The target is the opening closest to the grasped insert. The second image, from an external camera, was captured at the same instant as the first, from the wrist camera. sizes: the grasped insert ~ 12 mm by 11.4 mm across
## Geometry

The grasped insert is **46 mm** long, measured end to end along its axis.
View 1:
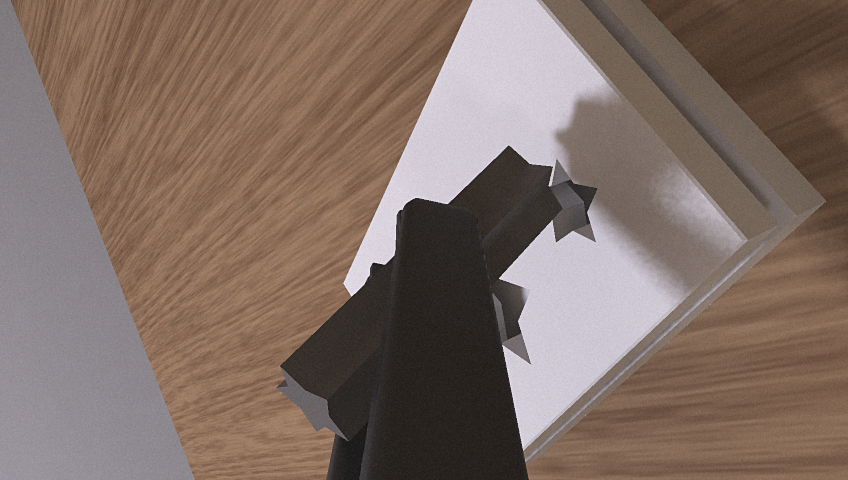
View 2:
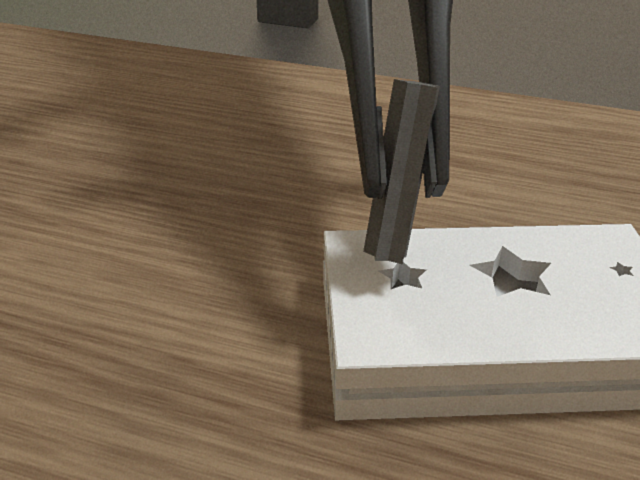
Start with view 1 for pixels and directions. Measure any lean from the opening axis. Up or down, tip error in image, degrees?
Up 21°
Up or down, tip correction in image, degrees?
Down 21°
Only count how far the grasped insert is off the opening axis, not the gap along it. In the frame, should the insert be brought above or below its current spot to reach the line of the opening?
Below
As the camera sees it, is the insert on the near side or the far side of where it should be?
the near side
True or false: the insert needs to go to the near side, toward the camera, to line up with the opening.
False
